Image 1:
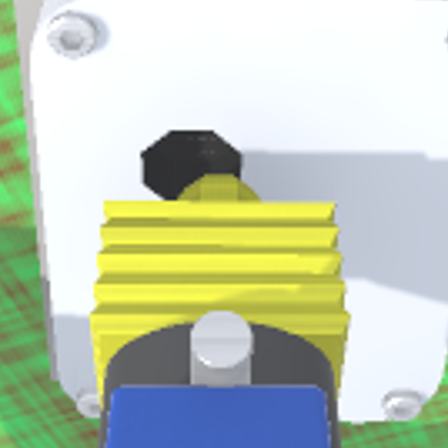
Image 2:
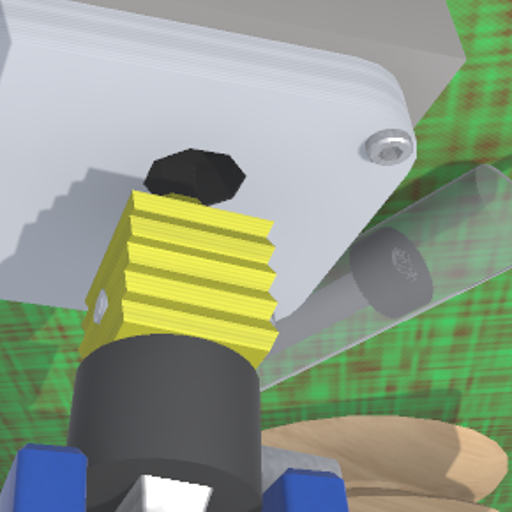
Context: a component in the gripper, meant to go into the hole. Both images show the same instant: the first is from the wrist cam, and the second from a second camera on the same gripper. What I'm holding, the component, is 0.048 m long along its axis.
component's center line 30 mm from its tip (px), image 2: (163, 441)
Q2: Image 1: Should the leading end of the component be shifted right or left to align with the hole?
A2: left
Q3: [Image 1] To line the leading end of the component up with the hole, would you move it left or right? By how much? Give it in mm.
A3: left, 3.5 mm
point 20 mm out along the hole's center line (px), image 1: (187, 299)
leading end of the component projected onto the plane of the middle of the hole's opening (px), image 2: (174, 193)
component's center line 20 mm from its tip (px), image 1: (219, 346)
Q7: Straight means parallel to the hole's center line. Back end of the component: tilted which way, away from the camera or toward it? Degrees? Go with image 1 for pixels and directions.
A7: Away from the camera, 5°
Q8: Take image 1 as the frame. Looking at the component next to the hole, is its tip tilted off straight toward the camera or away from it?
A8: Its tip is tilted off toward the camera.
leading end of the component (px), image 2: (175, 214)
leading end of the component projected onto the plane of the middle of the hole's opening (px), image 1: (218, 178)
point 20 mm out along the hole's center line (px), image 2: (203, 319)
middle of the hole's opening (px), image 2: (194, 180)
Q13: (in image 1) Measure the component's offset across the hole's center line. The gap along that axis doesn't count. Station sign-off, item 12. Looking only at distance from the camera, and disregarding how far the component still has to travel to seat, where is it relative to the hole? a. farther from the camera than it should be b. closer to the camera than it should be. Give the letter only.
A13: a
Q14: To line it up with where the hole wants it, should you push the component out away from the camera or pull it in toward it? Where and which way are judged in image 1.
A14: Pull in
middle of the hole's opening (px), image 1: (191, 169)
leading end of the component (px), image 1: (218, 198)
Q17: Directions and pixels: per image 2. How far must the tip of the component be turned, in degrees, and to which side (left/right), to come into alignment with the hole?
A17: 5 degrees, left
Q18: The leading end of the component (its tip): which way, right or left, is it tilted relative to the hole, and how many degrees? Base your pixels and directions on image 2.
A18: Right, 5°
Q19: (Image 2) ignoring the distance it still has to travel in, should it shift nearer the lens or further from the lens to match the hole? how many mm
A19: nearer the lens, 2.8 mm
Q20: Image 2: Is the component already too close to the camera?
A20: No
